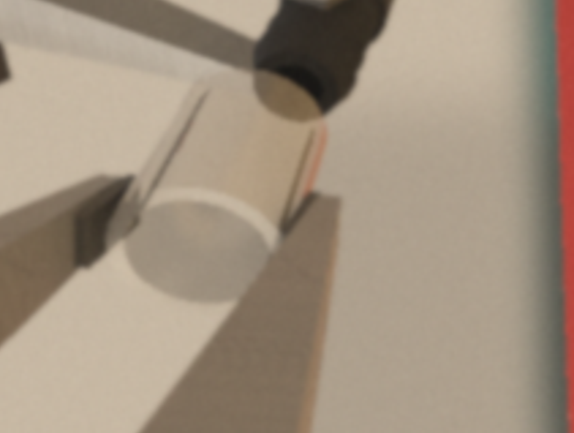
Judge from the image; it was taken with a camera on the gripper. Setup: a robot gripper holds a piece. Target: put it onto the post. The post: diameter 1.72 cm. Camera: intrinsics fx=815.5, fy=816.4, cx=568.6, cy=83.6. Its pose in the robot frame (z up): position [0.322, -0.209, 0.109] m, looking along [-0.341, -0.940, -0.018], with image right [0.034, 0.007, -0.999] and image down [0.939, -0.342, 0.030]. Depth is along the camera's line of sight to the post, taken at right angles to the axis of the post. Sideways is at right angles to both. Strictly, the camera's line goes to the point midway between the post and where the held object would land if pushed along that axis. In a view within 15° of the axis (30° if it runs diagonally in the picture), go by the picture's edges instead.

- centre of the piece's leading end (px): [254, 128]
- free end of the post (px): [295, 87]
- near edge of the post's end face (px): [311, 56]
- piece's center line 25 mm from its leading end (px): [203, 244]
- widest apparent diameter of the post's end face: 88 px
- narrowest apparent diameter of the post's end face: 68 px
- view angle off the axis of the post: 37°
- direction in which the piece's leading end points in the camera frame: [-0.07, -0.54, 0.84]
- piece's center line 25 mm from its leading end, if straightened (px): [194, 244]
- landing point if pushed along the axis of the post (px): [269, 98]
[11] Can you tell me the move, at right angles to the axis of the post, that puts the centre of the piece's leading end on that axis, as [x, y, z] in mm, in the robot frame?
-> [-1.1, 1.5, -4.5]
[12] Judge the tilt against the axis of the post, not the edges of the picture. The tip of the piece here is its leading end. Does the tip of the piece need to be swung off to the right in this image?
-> Yes.
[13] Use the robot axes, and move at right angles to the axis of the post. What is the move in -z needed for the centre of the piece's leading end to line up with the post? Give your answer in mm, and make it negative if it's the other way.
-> 4.5
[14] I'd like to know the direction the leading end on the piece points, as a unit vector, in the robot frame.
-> [-0.80, -0.60, 0.03]
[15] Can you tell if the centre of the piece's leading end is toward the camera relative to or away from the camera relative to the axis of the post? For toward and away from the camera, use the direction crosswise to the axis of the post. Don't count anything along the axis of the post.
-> away
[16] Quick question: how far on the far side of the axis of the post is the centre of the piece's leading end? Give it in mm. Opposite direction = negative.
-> 4.0
